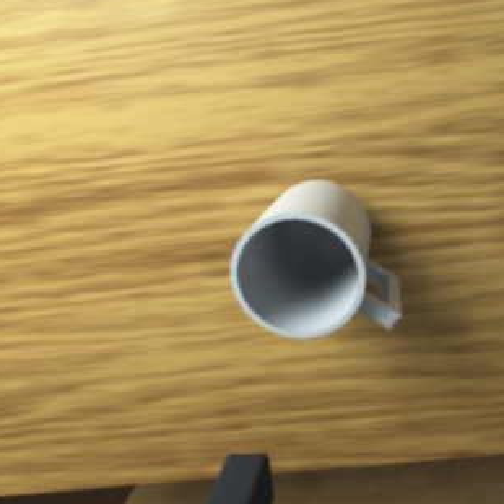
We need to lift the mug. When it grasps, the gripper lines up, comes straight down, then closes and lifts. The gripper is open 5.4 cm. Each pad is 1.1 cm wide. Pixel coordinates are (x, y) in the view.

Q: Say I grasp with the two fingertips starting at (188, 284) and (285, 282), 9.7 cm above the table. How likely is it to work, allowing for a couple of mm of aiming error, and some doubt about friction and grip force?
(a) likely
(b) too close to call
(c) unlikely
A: b
